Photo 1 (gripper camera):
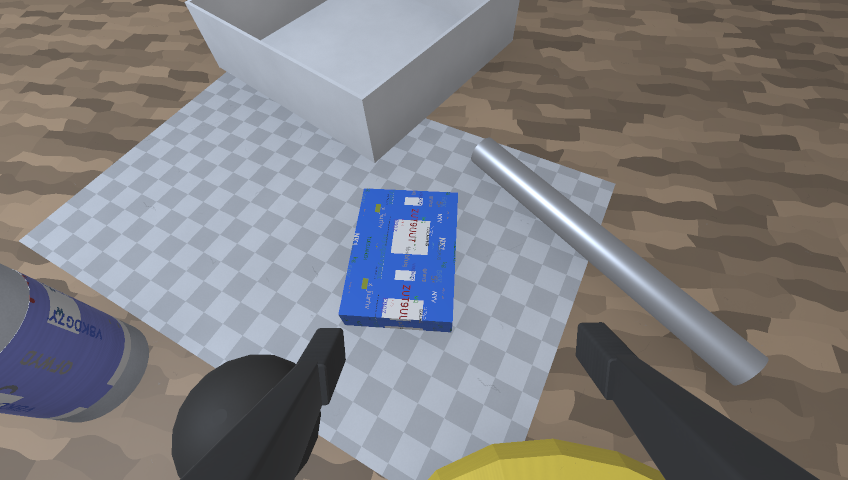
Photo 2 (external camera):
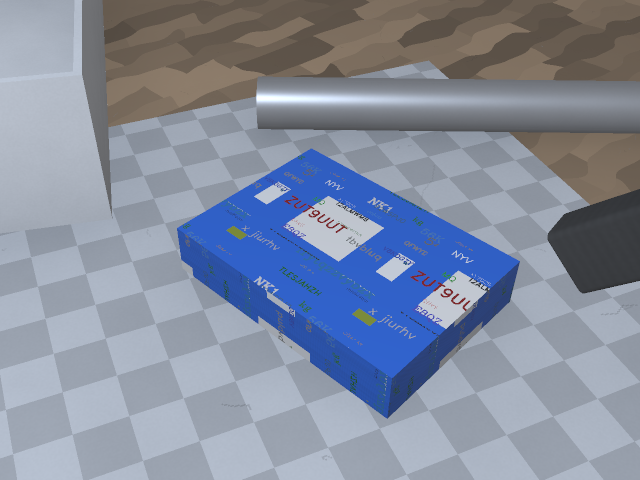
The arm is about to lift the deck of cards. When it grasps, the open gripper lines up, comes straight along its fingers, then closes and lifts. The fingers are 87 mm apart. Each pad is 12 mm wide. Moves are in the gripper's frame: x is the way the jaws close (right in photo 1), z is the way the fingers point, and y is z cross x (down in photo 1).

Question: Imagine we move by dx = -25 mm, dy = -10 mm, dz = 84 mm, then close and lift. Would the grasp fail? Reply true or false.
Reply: false

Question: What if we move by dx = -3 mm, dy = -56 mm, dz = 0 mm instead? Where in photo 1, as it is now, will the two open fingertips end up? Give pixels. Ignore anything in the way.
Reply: [324, 198] and [579, 191]

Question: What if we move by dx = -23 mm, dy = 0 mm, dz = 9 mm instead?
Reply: [291, 334] and [508, 330]
